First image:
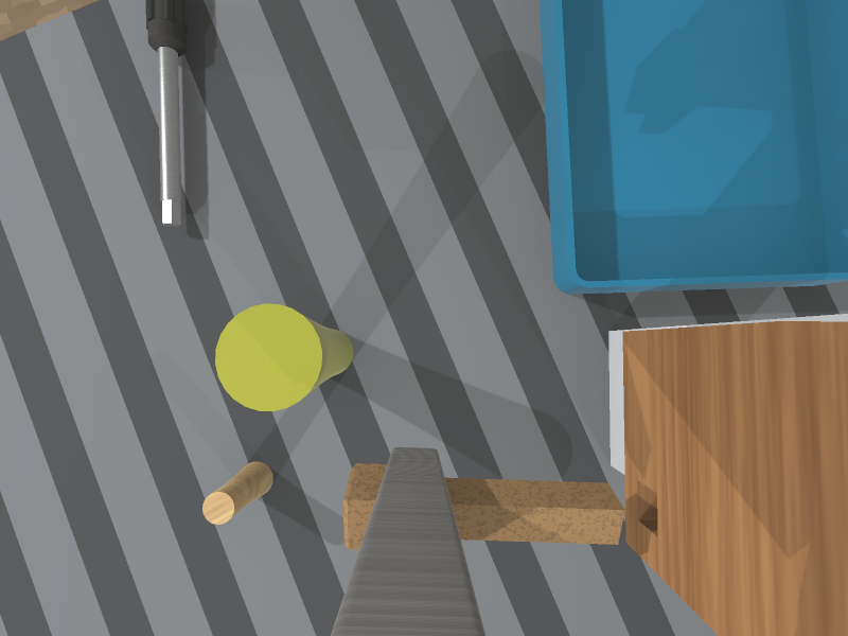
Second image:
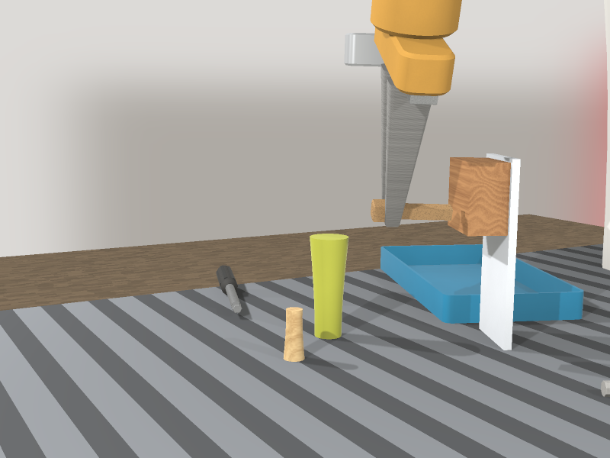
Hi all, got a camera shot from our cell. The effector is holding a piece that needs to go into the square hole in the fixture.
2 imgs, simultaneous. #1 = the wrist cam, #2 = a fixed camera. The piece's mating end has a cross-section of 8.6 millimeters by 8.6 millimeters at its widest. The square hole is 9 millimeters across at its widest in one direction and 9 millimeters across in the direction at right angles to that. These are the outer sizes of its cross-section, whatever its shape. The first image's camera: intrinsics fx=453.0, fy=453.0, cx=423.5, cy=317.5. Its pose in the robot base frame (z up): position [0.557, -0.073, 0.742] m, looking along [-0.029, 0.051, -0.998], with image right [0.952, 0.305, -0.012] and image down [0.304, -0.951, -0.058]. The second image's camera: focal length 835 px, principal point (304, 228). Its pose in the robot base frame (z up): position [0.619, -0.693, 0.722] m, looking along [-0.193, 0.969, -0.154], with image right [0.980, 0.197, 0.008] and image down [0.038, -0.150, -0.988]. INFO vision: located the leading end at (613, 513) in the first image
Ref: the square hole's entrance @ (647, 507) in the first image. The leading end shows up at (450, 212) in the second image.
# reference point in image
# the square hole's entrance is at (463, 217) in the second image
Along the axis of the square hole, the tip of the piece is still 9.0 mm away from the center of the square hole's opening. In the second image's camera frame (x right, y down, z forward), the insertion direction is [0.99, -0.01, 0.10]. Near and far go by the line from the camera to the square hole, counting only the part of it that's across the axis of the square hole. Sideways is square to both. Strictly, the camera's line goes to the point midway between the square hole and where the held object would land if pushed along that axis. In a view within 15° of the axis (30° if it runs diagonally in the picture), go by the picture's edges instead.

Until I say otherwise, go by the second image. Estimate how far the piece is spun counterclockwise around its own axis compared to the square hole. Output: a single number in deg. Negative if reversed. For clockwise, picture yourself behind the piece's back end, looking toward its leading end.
-20

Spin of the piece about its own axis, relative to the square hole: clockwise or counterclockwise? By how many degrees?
20° clockwise

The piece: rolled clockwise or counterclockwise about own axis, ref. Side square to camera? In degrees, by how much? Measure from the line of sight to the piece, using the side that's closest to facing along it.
Hard to tell from this view: somewhere between 52° clockwise and 13° clockwise. I'd look again from closer, or from another side.

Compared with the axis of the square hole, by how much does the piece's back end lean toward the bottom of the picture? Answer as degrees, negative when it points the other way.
-2

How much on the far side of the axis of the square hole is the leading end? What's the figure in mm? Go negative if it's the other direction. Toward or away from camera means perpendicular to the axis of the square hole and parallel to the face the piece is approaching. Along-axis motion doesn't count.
-0.5

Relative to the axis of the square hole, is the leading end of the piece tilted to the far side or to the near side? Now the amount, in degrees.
1° to the near side

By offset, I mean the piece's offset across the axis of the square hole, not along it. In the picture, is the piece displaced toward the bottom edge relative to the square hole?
No

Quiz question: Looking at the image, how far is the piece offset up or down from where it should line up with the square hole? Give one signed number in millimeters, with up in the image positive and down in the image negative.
+3.7 mm
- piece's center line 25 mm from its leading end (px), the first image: (496, 509)
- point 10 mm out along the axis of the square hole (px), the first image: (601, 506)
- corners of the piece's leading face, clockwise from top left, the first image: (608, 483), (624, 510), (618, 544), (602, 515)
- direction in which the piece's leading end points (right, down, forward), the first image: [1.00, 0.04, 0.01]
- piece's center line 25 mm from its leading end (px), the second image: (416, 211)
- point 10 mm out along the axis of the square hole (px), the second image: (449, 217)
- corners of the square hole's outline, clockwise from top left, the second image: (461, 210), (465, 212), (464, 224), (461, 222)
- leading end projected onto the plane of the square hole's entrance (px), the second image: (463, 212)
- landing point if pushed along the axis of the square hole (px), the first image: (655, 513)
